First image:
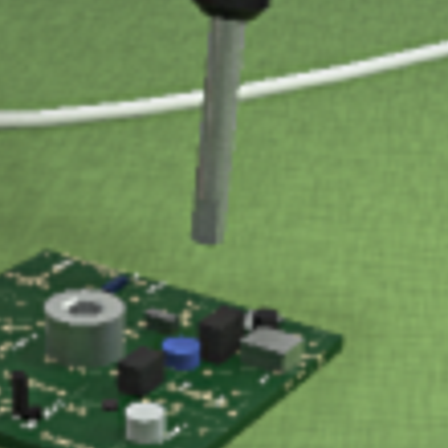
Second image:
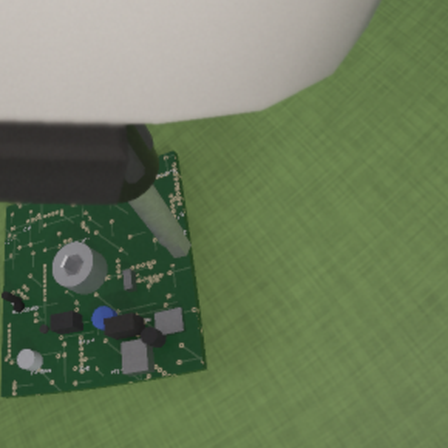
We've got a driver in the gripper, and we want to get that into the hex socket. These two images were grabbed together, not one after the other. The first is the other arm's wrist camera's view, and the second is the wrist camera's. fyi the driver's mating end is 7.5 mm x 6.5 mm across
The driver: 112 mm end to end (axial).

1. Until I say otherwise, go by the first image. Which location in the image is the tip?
(206, 241)
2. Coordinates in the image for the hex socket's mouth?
(84, 306)
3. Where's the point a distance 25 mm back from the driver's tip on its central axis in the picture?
(217, 128)
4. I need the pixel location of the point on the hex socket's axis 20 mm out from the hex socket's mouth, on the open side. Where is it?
(82, 214)
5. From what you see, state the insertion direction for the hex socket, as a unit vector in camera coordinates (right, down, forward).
[-0.07, 0.84, 0.54]
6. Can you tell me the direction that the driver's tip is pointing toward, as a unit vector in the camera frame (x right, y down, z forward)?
[-0.13, 0.89, 0.43]
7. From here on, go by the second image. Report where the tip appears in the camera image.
(179, 247)
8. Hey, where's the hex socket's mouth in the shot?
(72, 264)
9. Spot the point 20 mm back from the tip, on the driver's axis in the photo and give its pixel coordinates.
(161, 222)
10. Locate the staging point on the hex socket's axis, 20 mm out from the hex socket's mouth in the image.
(38, 244)
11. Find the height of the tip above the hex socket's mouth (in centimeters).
0.20
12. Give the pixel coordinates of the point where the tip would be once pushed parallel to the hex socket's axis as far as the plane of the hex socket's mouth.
(182, 249)
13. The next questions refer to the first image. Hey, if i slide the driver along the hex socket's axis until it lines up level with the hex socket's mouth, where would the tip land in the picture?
(206, 250)
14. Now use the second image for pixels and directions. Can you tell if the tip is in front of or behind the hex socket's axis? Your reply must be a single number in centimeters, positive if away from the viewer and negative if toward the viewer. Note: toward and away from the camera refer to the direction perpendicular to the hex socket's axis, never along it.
-3.19
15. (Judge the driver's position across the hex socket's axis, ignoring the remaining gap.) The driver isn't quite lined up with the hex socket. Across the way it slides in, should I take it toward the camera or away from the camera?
away
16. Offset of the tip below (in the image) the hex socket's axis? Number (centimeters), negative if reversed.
-2.31
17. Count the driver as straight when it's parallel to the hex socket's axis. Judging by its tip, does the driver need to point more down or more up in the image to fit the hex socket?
up
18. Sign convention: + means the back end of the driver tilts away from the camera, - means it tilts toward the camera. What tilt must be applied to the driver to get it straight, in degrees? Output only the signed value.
+6
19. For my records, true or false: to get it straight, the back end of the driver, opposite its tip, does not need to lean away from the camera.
False
